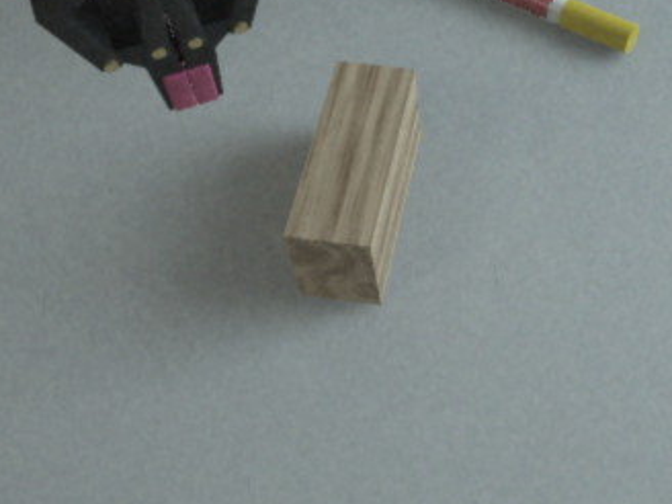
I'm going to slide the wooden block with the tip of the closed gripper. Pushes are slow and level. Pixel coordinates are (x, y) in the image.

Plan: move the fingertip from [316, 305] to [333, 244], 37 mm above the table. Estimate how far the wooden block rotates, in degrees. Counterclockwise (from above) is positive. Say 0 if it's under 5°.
0
